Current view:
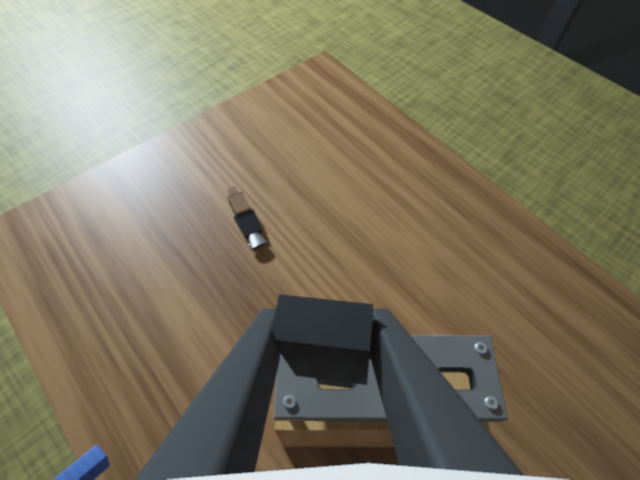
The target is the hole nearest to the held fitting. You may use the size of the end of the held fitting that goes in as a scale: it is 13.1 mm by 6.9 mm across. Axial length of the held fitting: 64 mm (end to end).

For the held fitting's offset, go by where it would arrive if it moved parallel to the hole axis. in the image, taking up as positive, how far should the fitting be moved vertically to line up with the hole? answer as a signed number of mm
+2.5 mm
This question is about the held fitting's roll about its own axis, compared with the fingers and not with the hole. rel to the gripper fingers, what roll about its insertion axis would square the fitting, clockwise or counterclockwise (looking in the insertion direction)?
counterclockwise
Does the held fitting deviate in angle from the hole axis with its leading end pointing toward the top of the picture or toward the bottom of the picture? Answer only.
Up
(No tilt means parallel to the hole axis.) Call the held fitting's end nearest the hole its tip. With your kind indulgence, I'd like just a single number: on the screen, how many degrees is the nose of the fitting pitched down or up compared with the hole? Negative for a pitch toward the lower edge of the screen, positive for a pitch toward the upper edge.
+3°
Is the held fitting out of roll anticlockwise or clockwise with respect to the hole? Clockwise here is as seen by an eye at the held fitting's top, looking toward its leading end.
Clockwise
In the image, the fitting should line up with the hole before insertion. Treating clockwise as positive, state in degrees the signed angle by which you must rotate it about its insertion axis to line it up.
-8°
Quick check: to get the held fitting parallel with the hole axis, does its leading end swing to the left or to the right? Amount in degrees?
Left, 6°
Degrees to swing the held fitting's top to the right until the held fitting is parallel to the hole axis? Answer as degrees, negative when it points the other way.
6
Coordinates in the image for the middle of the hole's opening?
x=337, y=377
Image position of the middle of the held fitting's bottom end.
x=336, y=376
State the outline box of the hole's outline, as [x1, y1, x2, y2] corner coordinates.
[318, 367, 356, 388]
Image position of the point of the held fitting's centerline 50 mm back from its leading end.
x=326, y=338
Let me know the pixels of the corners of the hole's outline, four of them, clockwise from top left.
x=318, y=367, x=355, y=367, x=356, y=388, x=318, y=388
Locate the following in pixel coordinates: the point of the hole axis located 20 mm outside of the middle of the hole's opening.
x=340, y=363
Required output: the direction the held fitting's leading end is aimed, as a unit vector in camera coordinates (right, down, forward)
[0.08, 0.47, 0.88]
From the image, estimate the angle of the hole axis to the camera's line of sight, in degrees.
14°
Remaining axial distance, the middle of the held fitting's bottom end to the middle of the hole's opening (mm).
Can't tell exactly from nearly end-on: probably 6 to 24 mm. A side view would settle it.
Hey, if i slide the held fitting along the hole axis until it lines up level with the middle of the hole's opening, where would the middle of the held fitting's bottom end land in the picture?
x=334, y=384
